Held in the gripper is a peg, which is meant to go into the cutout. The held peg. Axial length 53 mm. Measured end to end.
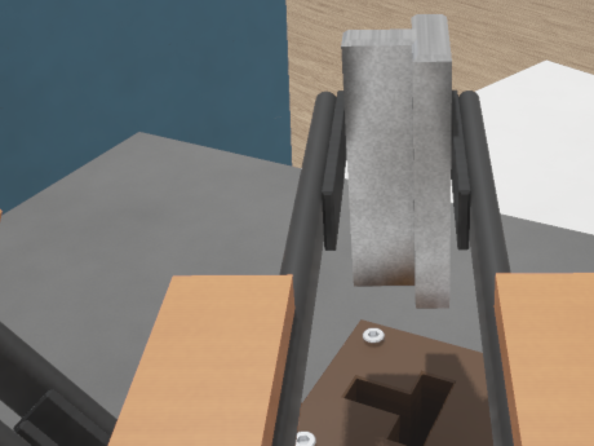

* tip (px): [400, 279]
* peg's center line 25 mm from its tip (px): [398, 173]
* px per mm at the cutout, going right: 5.1
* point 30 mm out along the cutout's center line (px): [394, 271]
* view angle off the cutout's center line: 47 degrees
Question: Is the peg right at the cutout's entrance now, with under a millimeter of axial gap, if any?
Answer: no
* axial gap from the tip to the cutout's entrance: 21.7 mm
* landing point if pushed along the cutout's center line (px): [399, 368]
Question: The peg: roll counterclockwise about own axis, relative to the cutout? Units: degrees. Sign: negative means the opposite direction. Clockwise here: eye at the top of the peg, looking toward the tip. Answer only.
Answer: 22
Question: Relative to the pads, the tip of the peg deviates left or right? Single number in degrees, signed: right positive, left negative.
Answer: 0
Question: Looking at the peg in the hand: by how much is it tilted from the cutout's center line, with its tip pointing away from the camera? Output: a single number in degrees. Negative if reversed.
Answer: 5
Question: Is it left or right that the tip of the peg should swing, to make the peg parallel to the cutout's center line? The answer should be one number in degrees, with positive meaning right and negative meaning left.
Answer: -2
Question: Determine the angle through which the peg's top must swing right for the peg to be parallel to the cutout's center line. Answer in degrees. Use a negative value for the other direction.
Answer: 2
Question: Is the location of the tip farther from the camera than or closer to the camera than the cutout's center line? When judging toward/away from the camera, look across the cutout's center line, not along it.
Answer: farther
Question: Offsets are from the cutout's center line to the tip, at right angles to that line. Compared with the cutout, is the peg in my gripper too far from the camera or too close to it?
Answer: It's too far from the camera.
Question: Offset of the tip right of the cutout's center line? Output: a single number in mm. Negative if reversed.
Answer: 1.2
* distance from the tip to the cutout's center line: 8.9 mm
